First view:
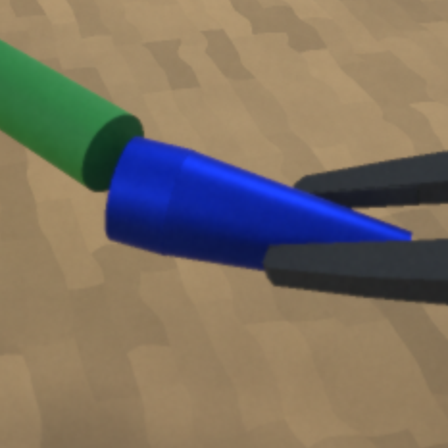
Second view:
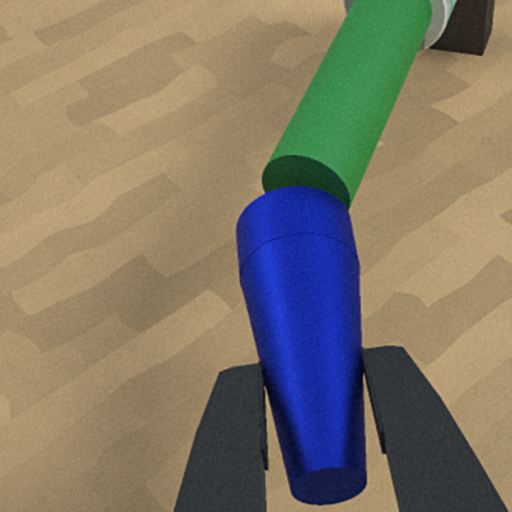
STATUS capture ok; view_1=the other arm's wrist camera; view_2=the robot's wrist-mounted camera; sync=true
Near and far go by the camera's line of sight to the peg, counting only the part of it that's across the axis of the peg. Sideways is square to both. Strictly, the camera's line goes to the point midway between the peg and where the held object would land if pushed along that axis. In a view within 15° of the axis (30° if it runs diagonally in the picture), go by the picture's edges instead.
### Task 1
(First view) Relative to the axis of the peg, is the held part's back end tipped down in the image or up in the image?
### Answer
up

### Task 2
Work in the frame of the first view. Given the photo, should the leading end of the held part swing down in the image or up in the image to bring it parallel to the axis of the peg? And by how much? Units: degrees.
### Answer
17° up

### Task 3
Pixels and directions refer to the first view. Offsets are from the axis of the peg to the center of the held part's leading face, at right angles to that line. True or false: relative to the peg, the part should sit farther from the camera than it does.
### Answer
False

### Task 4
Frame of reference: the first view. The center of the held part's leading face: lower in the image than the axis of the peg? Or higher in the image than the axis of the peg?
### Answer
lower

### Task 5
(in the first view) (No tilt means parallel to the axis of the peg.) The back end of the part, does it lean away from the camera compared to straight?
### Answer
Yes

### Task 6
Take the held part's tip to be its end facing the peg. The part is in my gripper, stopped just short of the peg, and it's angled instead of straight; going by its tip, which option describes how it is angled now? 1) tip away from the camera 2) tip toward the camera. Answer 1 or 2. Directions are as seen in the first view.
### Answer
2
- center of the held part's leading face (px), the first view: (123, 188)
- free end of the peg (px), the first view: (113, 154)
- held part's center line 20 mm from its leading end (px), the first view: (214, 212)
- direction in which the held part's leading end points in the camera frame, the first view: [-0.92, -0.27, 0.30]
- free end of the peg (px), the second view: (305, 192)
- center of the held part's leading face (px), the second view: (293, 229)
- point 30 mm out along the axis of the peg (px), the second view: (250, 305)
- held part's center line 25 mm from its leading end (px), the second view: (307, 326)
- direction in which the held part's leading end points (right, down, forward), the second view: [-0.13, -0.79, 0.61]
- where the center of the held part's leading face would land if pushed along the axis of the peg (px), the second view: (301, 212)
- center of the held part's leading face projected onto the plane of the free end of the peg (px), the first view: (108, 178)

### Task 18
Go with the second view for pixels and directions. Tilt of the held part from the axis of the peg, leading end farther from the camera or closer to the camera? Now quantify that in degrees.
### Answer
10° farther

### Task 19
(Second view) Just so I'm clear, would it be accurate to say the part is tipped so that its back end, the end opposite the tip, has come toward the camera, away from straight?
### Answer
Yes
